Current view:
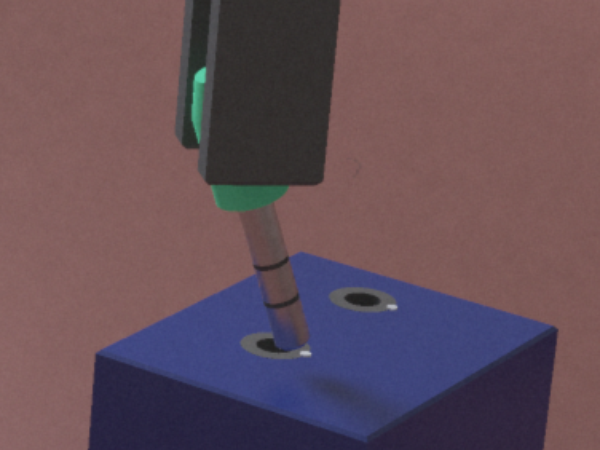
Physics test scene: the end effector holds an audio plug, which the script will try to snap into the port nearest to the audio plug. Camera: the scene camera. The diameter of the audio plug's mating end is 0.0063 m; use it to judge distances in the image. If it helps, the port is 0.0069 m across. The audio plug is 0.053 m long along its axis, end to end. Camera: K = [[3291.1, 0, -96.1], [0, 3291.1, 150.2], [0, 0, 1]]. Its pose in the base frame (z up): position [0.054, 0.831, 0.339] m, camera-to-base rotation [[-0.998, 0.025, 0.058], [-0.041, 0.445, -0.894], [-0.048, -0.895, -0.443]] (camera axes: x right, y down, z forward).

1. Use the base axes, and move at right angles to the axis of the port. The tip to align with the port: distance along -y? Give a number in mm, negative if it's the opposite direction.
+10.3

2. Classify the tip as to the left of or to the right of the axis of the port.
right

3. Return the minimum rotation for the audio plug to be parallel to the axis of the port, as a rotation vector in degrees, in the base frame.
[5, -19, -2]

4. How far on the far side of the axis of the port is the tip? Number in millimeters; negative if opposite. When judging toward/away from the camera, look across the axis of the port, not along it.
-10.1

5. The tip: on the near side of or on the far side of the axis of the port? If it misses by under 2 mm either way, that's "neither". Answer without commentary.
near side

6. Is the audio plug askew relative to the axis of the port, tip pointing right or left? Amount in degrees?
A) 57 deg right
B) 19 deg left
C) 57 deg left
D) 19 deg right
D

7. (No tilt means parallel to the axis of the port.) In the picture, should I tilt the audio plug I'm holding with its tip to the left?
Yes

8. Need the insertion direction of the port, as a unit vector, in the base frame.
[0.09, 0.13, -0.99]

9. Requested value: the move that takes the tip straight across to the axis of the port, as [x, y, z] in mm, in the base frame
[2.3, -10.3, -1.2]

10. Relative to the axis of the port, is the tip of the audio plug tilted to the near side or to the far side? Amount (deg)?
far side, 7 deg

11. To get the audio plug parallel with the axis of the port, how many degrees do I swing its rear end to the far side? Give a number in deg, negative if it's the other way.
+7
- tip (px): [293, 344]
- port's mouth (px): [275, 345]
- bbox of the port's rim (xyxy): [256, 338, 294, 353]
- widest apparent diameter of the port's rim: 39 px
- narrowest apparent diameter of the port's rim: 14 px
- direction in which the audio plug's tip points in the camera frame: [0.28, 0.88, 0.37]
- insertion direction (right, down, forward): [-0.05, 0.94, 0.33]
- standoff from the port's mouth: 4.7 mm
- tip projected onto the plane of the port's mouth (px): [291, 369]
